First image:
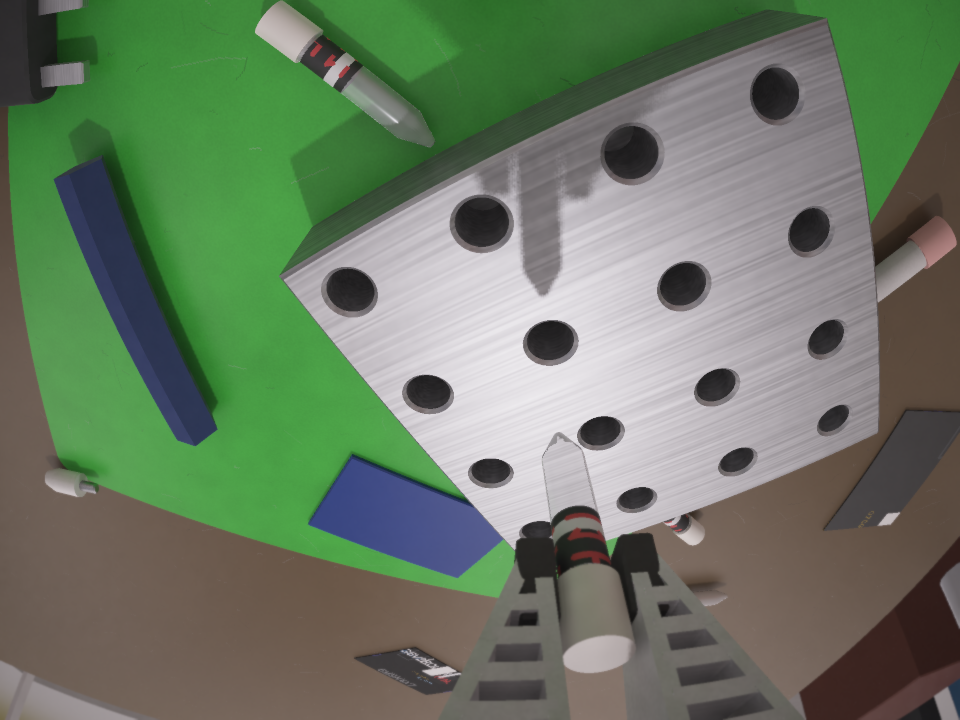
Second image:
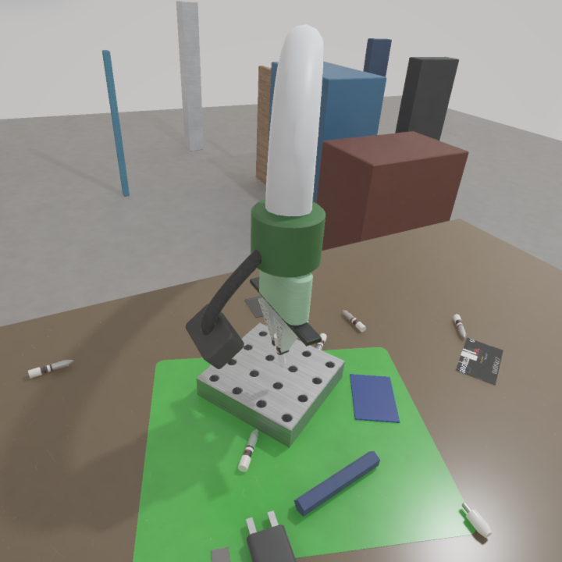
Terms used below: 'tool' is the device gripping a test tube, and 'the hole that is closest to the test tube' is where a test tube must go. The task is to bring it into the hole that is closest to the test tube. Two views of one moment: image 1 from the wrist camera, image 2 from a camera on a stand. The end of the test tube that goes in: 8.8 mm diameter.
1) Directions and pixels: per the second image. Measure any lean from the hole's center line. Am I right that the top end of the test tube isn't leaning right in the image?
Yes

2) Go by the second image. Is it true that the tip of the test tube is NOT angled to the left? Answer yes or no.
yes

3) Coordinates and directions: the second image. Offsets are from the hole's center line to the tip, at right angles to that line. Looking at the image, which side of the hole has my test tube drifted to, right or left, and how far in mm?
Right, 4 mm

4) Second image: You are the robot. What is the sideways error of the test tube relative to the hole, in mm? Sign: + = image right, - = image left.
+4 mm

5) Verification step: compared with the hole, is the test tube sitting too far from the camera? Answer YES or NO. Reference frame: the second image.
YES

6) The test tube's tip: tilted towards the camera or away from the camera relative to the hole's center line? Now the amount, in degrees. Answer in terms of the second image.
Away, 4°

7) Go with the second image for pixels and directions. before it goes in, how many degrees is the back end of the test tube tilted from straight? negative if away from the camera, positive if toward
+4°

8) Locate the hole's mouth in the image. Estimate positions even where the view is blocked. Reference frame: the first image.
(550, 343)

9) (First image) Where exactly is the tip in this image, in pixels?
(558, 436)

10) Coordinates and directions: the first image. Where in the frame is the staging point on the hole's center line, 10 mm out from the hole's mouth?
(554, 368)

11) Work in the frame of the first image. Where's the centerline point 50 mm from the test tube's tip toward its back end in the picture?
(595, 633)

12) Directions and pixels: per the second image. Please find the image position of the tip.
(282, 367)

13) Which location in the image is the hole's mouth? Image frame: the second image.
(277, 385)

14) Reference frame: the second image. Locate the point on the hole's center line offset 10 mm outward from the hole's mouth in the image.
(278, 379)

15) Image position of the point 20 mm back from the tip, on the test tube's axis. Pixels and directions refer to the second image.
(281, 356)

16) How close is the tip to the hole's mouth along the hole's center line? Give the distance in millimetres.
28 mm

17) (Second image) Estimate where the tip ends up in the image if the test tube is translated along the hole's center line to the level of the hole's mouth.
(281, 384)

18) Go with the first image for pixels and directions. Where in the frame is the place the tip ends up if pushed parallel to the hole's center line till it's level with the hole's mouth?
(548, 359)

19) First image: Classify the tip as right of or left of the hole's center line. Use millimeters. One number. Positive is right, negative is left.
-1
